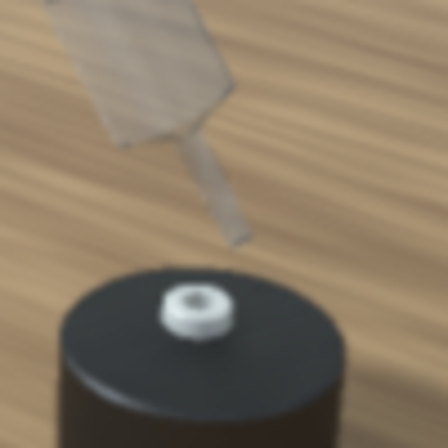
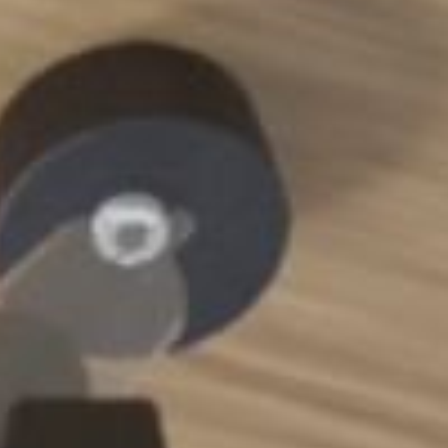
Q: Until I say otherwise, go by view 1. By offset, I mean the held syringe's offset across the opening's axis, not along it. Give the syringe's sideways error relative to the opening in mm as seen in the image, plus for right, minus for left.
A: +5 mm

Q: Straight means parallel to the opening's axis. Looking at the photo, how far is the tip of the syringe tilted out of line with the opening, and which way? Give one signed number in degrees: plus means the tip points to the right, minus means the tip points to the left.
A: 31°

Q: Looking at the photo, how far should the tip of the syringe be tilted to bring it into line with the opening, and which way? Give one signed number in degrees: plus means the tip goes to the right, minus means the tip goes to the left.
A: -31°

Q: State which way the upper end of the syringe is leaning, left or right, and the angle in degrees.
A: Left, 31 degrees

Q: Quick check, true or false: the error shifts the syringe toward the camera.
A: False

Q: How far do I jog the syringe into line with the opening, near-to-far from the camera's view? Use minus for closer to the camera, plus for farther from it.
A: -6 mm

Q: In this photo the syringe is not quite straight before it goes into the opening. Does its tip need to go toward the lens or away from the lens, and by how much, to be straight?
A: Away from the lens, 14°
